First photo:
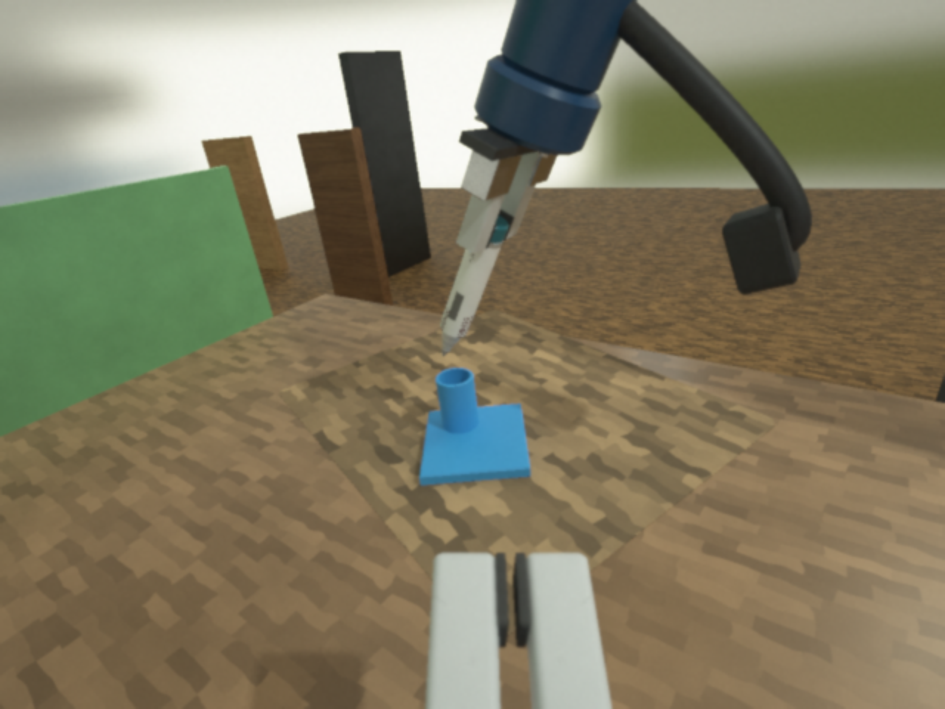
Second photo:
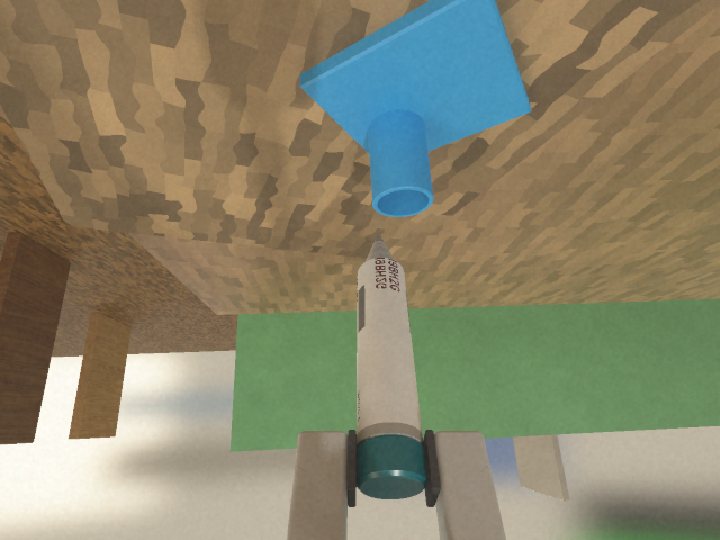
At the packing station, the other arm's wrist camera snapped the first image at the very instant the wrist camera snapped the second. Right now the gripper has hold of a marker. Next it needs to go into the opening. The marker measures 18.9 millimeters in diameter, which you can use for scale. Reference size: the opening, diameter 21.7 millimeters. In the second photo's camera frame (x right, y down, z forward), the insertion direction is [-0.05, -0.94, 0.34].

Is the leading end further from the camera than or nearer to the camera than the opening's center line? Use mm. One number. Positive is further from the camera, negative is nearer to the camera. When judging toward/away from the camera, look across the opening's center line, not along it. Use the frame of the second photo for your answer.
+13.3
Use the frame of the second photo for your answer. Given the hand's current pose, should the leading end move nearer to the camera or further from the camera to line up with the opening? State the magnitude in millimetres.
nearer, 13.3 mm
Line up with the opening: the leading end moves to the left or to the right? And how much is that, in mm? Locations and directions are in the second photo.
right, 11.6 mm
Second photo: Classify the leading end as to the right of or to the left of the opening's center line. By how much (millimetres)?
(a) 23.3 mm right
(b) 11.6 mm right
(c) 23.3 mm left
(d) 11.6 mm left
d
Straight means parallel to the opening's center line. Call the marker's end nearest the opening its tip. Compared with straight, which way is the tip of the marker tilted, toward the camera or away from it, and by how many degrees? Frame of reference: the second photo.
Away from the camera, 26.8°
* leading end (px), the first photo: (443, 355)
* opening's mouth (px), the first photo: (454, 376)
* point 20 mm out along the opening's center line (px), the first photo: (450, 350)
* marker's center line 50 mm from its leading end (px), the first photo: (465, 297)
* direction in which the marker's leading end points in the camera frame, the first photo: [-0.31, 0.74, 0.60]
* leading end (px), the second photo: (378, 237)
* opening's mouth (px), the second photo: (403, 203)
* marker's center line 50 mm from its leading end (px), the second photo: (383, 324)
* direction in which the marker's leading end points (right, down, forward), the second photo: [0.00, -0.68, 0.73]
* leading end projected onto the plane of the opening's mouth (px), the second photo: (377, 220)
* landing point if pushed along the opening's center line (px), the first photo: (445, 366)
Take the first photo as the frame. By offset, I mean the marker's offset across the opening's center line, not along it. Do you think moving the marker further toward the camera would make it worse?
No
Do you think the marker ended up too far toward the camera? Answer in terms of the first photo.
No
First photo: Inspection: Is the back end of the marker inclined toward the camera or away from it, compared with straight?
The back end is inclined 15.3° toward the camera.
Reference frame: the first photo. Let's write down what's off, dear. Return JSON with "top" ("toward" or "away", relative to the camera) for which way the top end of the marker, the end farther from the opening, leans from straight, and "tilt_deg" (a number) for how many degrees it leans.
{"top": "toward", "tilt_deg": 15.3}
